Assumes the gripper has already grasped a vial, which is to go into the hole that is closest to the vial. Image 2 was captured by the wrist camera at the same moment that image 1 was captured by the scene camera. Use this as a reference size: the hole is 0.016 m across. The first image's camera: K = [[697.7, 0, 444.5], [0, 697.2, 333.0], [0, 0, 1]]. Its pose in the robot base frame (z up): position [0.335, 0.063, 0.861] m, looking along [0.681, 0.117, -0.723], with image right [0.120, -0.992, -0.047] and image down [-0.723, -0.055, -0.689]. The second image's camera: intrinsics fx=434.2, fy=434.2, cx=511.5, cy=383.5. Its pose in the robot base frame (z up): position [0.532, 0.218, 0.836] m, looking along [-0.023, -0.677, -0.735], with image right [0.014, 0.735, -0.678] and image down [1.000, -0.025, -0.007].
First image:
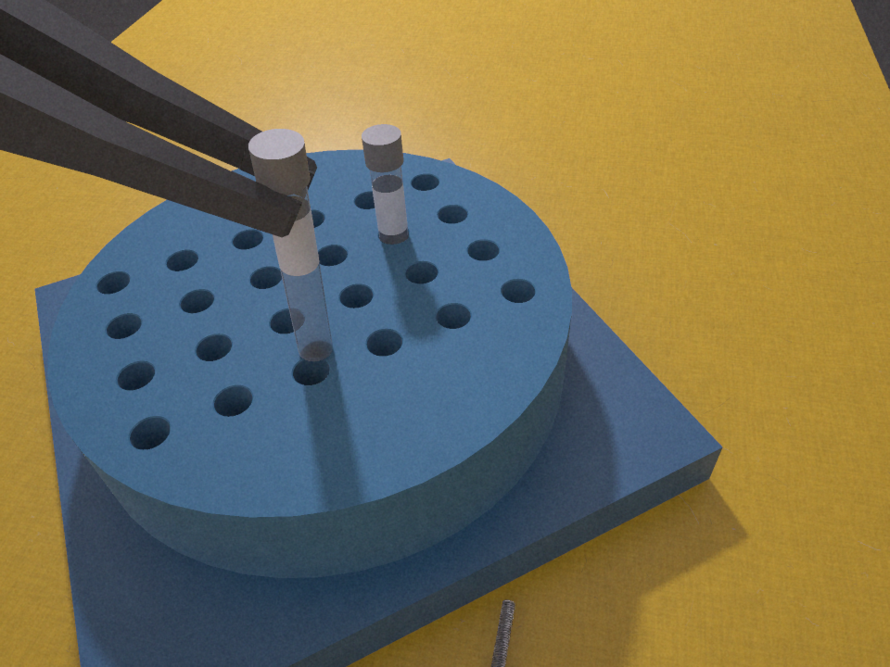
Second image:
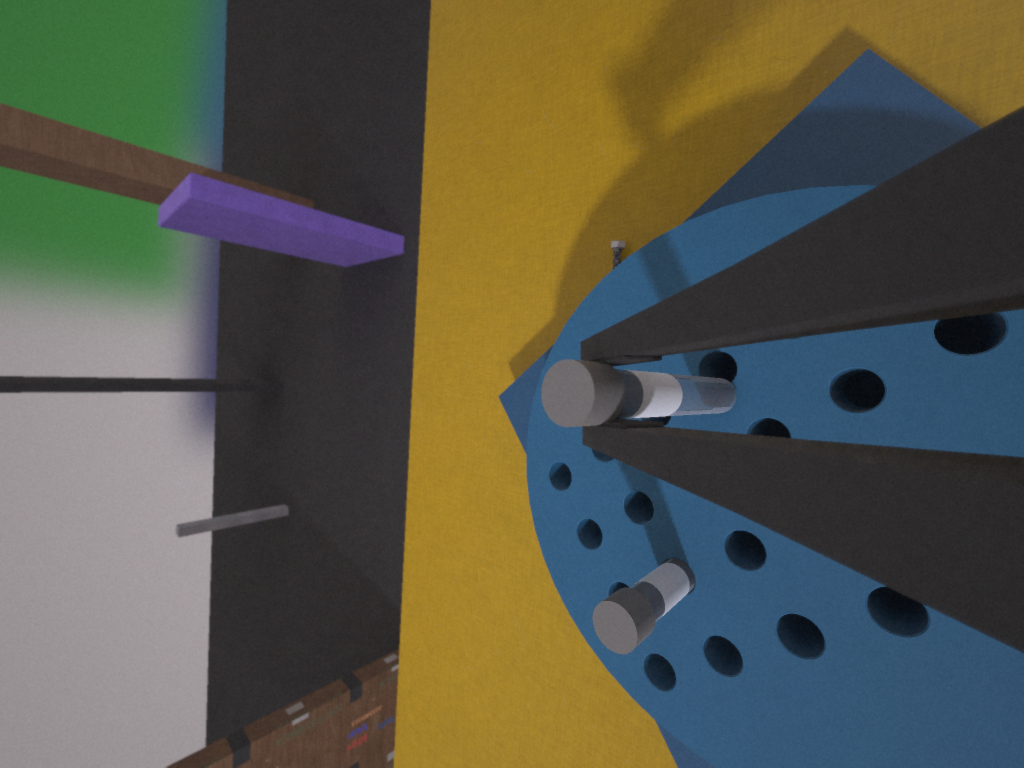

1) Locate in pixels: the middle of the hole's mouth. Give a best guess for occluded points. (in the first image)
[311, 370]
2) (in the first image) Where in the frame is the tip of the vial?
[315, 349]
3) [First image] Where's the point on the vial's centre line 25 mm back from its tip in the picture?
[308, 310]
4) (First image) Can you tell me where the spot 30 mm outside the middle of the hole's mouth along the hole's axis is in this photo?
[297, 322]
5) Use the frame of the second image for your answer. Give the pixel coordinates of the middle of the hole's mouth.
[717, 369]
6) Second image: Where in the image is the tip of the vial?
[718, 395]
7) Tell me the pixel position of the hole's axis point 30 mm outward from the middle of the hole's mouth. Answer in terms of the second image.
[691, 366]
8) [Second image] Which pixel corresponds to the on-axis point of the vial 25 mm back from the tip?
[694, 395]
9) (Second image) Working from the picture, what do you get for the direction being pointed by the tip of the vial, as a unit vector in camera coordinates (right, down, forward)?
[0.72, 0.03, 0.69]
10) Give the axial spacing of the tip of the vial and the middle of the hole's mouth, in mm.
0.6
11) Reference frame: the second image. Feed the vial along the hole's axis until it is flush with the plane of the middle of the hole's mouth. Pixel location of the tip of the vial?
[719, 395]
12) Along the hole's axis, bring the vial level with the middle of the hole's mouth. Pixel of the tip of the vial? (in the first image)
[316, 350]
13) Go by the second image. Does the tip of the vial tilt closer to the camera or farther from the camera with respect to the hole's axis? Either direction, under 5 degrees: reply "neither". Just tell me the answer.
neither
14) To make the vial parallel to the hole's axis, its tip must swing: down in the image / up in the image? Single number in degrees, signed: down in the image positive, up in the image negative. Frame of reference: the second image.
-1
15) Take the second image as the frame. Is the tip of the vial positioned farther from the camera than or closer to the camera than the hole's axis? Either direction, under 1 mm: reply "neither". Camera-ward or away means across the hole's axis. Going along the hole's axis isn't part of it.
Closer
